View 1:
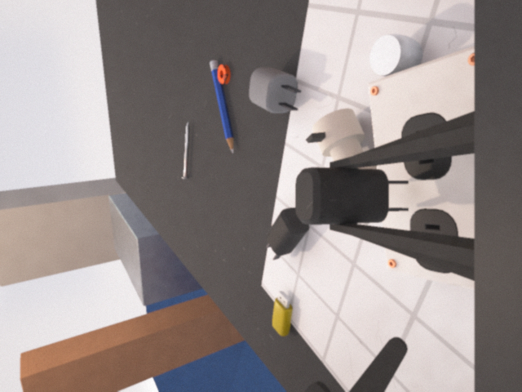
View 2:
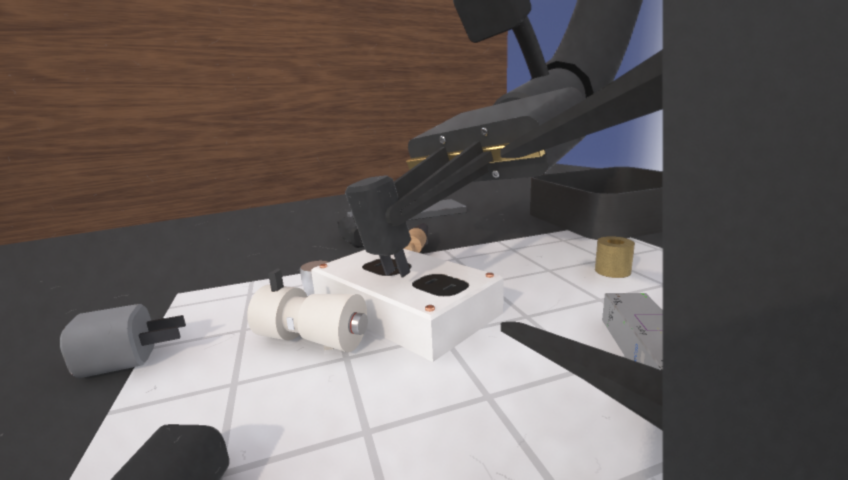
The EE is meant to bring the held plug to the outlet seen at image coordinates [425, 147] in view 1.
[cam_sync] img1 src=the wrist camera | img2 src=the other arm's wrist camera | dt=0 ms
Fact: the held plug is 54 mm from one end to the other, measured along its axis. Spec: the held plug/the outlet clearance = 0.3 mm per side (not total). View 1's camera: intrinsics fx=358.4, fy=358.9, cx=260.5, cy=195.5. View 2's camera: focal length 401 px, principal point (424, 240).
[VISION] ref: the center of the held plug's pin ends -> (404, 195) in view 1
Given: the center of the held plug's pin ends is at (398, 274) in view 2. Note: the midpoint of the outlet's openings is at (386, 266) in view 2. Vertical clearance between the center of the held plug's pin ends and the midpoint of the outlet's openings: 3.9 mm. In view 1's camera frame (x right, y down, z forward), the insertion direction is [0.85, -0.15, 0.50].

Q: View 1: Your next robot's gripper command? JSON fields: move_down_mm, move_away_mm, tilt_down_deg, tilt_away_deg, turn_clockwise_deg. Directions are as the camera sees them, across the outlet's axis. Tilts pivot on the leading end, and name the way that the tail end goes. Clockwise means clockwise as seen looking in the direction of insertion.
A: {"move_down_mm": -20.4, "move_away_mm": -12.7, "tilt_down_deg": 9, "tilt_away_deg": -9, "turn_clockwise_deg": 1}
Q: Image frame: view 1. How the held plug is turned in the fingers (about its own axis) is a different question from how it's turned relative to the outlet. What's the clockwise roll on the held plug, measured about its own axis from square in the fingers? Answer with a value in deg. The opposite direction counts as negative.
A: 0
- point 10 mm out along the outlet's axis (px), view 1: (410, 149)
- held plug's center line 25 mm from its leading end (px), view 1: (360, 195)
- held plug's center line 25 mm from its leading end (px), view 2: (384, 232)
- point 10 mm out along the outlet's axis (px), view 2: (385, 250)
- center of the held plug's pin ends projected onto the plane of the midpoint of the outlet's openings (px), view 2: (398, 280)
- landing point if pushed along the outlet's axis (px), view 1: (409, 194)
